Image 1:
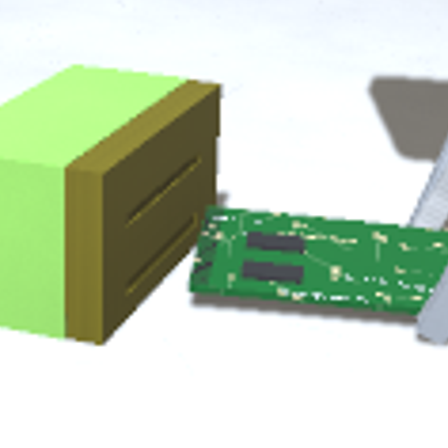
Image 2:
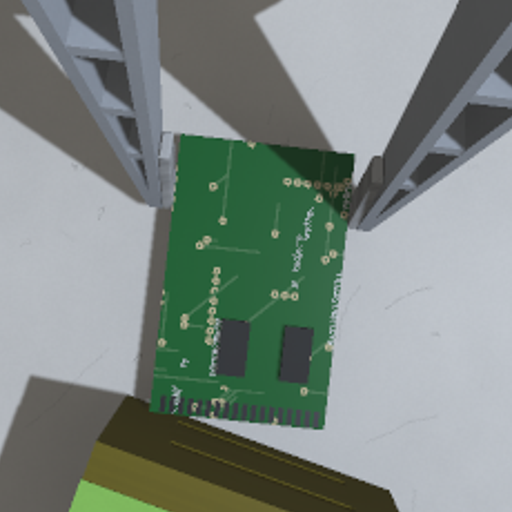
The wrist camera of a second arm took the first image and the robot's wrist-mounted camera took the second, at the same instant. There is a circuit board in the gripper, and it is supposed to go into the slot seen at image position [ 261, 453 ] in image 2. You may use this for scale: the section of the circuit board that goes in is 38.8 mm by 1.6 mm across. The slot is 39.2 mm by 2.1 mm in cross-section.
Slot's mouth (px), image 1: (163, 251)
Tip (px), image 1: (197, 246)
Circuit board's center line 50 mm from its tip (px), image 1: (436, 270)
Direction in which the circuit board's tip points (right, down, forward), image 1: [-0.99, -0.10, 0.04]
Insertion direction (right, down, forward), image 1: [-0.95, -0.21, 0.24]
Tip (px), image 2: (236, 420)
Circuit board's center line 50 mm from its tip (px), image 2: (262, 196)
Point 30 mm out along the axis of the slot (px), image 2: (308, 325)
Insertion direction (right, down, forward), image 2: [-0.34, 0.94, 0.02]
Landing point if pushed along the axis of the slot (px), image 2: (229, 439)
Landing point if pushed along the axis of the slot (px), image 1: (176, 242)

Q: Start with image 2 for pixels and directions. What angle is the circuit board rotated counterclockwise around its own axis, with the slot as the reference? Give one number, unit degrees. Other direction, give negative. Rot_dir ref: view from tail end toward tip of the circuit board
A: 2

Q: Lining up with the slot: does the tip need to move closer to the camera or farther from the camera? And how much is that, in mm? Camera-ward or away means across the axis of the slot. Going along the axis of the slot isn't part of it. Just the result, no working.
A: Closer, 0.3 mm

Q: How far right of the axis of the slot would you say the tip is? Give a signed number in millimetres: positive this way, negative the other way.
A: -7.7

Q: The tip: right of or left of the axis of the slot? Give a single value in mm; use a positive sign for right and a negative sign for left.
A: -7.7
